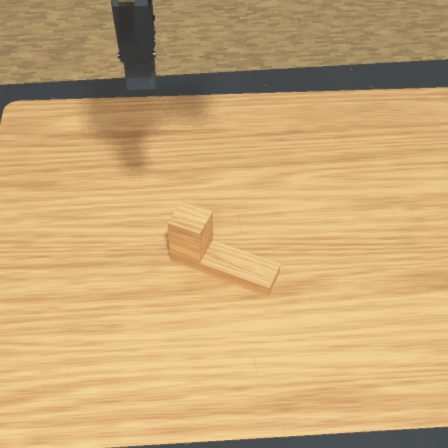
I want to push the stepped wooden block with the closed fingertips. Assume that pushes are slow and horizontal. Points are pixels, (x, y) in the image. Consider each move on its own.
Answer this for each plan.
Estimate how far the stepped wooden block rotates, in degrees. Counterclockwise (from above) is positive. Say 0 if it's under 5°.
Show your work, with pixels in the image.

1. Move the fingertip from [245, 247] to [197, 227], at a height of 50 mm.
Center of mass: [208, 247]
Looking along the push, its line passes 2 mm left of the center of mass.
That leaves almost no lever to turn it.
Answer: 0

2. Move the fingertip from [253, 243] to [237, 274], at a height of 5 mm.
Center of mass: [208, 247]
Looking along the push, its line passes 35 mm left of the center of mass.
Pushing on the left turns it clockwise.
Answer: -36
